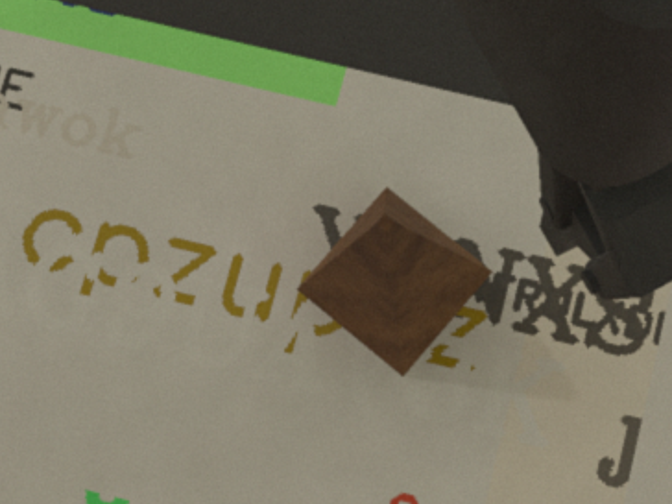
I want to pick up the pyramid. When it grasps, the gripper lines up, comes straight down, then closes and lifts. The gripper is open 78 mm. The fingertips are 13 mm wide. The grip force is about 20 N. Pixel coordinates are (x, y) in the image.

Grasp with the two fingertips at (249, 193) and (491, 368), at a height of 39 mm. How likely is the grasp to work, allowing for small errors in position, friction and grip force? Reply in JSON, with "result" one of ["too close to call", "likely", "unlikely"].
{"result": "likely"}
